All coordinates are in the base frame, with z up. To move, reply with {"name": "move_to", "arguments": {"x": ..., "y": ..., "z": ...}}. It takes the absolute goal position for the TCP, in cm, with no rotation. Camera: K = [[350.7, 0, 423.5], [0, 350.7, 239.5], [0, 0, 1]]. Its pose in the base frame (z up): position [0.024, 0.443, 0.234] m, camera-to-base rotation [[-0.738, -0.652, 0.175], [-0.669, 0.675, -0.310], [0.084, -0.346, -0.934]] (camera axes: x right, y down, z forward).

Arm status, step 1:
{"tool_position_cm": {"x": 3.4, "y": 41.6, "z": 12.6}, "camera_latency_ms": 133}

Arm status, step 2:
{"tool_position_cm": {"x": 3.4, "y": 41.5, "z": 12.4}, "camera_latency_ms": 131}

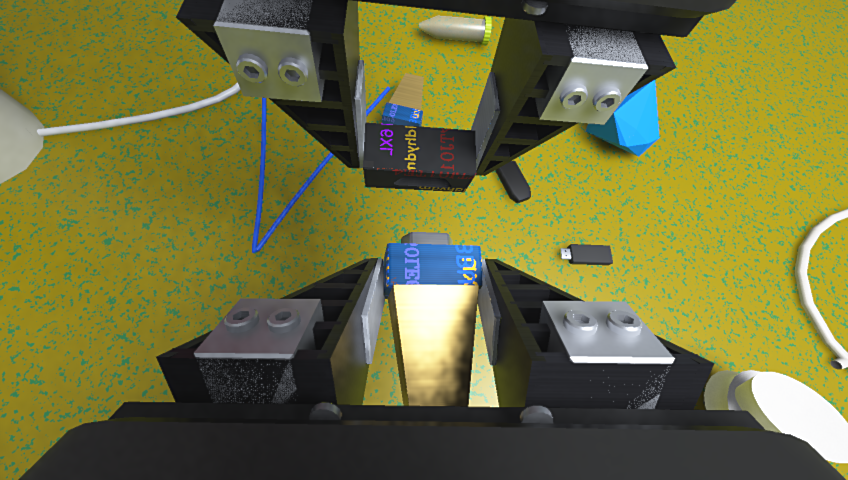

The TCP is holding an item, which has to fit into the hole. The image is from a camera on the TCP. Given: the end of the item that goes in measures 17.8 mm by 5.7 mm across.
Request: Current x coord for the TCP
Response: 3.4 cm

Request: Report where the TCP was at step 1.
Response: {"x": 3.4, "y": 41.6, "z": 12.6}
